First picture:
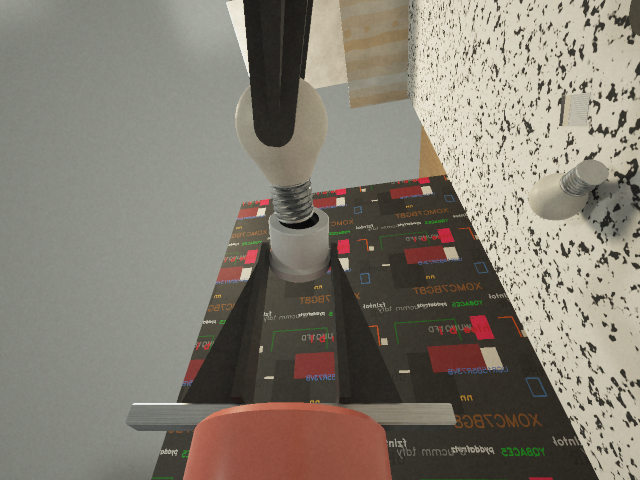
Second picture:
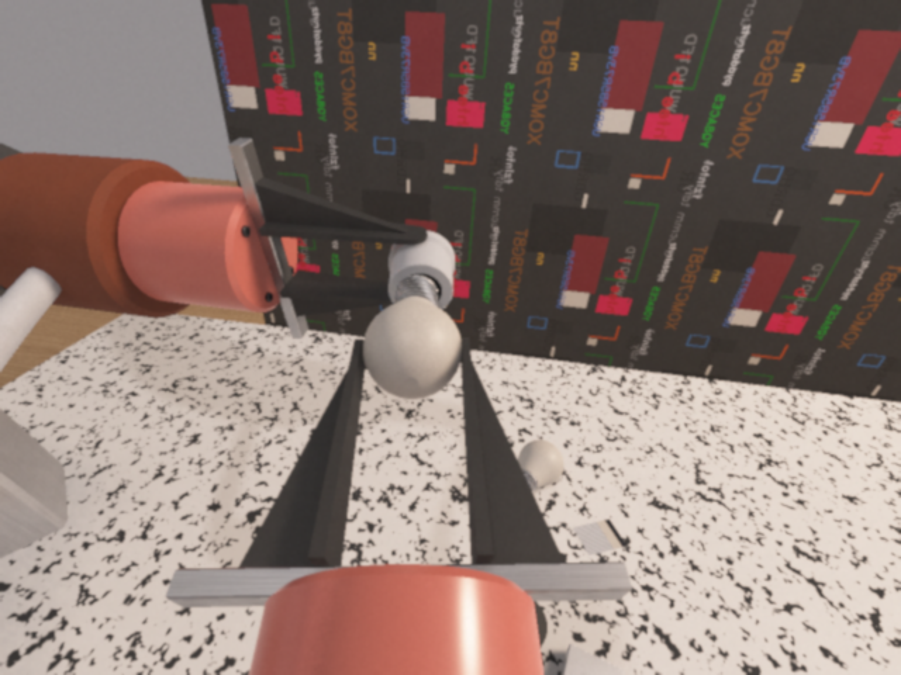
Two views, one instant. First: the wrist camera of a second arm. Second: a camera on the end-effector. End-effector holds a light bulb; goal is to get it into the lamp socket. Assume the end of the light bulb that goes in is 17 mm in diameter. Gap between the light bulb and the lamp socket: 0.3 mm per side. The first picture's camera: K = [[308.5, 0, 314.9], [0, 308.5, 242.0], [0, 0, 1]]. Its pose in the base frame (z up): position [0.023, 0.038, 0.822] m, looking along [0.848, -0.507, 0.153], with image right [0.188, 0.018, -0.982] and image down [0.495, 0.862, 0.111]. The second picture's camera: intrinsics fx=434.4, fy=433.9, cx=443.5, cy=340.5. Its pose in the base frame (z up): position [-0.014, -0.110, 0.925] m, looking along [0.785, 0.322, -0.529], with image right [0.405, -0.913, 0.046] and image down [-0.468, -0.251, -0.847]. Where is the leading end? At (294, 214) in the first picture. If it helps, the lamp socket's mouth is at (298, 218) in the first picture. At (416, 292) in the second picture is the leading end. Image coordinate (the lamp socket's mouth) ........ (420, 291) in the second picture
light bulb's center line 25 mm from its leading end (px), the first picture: (286, 157)
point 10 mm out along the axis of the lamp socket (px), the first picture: (298, 197)
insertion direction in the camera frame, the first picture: [-0.01, 0.82, 0.57]
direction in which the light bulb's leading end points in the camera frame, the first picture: [0.08, 0.82, 0.57]
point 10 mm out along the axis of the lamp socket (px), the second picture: (420, 306)
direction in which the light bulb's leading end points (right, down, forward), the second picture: [-0.02, -0.61, 0.79]
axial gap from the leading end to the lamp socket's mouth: 3.0 mm
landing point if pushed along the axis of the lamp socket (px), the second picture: (416, 288)
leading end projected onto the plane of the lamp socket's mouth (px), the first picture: (294, 220)
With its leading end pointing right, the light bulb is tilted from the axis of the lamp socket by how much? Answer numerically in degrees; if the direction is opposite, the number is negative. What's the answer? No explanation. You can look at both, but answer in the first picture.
5
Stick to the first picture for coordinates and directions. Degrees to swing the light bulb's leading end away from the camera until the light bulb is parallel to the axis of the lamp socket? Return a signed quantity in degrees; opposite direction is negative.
0
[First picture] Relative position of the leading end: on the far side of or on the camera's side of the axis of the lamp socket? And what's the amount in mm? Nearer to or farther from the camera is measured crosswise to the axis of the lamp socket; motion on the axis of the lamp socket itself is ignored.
camera's side, 1.4 mm
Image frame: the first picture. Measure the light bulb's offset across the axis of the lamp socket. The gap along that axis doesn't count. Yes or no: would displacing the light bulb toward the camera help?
No
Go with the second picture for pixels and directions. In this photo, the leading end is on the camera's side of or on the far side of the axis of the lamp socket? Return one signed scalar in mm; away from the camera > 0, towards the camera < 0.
-1.5
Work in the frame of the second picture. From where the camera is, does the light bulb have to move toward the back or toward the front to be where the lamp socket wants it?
back
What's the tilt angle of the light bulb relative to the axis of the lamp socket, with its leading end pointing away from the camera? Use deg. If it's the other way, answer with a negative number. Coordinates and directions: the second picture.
5
